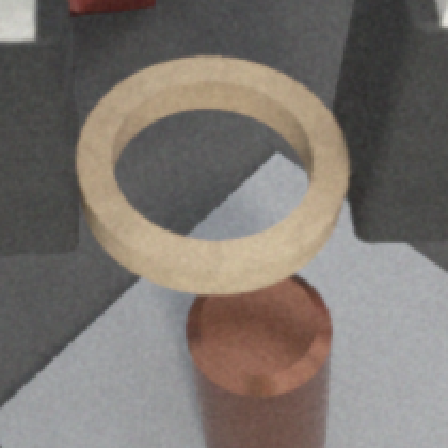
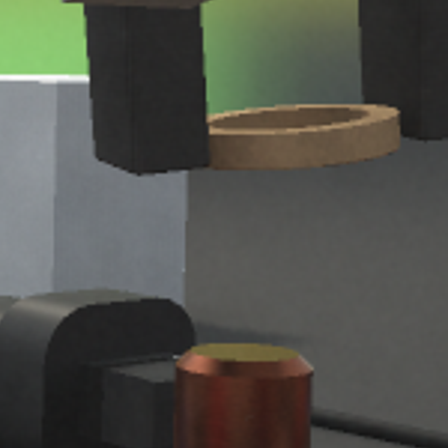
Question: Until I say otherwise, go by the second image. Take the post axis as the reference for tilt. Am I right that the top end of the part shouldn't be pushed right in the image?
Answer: No
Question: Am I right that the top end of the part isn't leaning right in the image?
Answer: Yes
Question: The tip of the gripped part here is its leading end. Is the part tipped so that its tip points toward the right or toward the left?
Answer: Its tip points toward the right.
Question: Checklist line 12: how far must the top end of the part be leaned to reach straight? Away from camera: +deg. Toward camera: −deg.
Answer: 5.0°
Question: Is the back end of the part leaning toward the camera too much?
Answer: Yes
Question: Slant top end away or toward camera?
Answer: away
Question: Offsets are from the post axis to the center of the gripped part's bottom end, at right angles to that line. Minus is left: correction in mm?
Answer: -5 mm
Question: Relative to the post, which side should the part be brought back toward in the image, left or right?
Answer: Left
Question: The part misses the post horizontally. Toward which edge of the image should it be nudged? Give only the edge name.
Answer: left
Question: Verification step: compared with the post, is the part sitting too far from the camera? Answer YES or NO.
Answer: NO
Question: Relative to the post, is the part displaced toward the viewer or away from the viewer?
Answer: Toward the viewer
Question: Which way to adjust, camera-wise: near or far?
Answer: Far.
